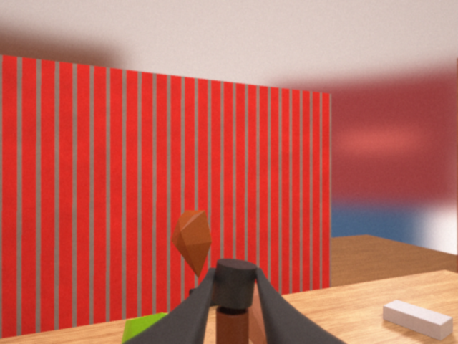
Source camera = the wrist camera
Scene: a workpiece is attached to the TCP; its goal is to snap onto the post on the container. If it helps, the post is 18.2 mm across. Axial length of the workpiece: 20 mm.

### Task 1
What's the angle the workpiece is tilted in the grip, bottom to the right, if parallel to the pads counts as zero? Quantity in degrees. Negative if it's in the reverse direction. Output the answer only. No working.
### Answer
-8
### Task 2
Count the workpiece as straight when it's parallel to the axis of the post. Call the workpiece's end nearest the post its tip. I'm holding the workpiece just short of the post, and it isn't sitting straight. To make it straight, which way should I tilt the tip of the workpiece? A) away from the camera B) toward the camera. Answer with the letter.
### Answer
A
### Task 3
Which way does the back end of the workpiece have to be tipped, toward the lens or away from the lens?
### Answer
Toward the lens
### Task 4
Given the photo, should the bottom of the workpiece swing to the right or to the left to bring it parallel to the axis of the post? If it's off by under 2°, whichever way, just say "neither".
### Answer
Right
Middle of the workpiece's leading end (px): [232, 301]
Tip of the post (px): [232, 309]
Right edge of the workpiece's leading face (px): [252, 303]
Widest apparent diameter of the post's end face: 33 px
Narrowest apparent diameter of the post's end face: 14 px
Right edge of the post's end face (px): [249, 309]
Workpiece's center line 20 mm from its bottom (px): [236, 264]
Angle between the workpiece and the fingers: 92°
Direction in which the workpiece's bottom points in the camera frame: [-0.13, 0.99, -0.05]
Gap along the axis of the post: 4.4 mm
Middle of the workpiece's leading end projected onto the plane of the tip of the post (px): [232, 309]
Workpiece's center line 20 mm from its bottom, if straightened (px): [232, 264]
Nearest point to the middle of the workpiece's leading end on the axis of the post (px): [232, 301]
